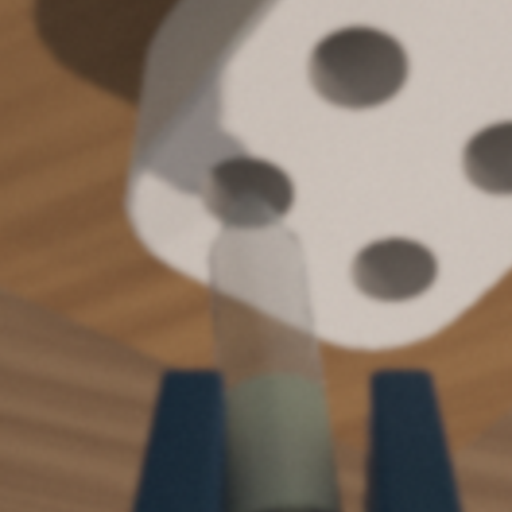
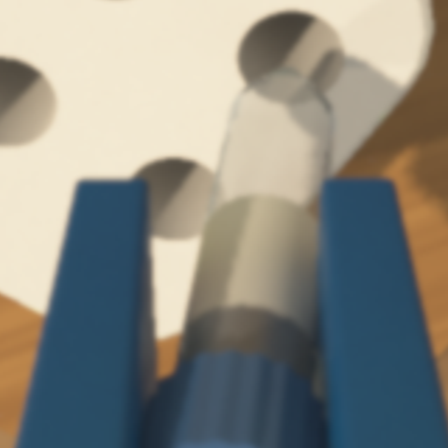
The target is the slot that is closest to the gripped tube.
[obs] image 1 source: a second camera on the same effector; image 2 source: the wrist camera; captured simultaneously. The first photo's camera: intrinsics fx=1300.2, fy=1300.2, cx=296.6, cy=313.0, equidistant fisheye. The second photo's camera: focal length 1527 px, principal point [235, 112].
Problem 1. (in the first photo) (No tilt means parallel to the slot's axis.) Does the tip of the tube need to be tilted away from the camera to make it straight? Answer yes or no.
yes

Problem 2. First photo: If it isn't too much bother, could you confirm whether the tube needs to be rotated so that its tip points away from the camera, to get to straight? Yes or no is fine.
Yes

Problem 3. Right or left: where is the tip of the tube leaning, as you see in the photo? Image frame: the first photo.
left

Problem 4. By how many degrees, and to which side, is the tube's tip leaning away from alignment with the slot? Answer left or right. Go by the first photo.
6 degrees, left

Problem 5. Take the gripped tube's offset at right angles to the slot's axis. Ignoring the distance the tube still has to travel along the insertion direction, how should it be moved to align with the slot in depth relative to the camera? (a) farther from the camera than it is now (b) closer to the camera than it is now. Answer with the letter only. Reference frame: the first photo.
a
